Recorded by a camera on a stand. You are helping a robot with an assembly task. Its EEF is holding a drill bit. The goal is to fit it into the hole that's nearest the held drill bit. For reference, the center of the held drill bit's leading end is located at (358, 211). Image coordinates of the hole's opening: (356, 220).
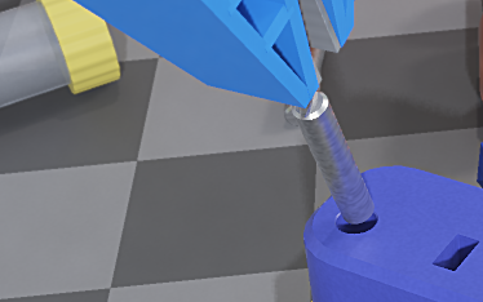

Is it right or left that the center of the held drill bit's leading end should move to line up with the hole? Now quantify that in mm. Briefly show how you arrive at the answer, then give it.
Leading end at (358, 211), hole at (356, 220)
Gap along the axis ≈ 1.9 mm
Pushed straight in, it lands at (359, 220)
Its miss has a component of 3.2 px right
Scale that way ≈ 6.12 px/mm
Offset = 3.2 / 6.12 = 0.5 mm
So: 0.5 mm left
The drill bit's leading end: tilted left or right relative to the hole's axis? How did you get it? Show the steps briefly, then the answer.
Leading end at (358, 211)
20 mm back along its center line: (325, 139)
If it were straight, that would be at (347, 109)
The difference has a component of 24.9 px left
At about 6.56 px/mm, that's 24.9 / 6.56 = 3.8 mm
Its rear end leans asin(3.8 / 20) = 11° that way, so its leading end points right
So: right
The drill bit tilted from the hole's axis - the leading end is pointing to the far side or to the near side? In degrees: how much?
17° to the far side
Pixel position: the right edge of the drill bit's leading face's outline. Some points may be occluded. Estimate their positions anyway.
(371, 208)
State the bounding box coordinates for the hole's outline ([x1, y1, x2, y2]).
[335, 207, 376, 232]
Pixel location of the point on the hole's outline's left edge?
(335, 222)
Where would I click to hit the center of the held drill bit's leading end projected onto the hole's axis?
(355, 210)
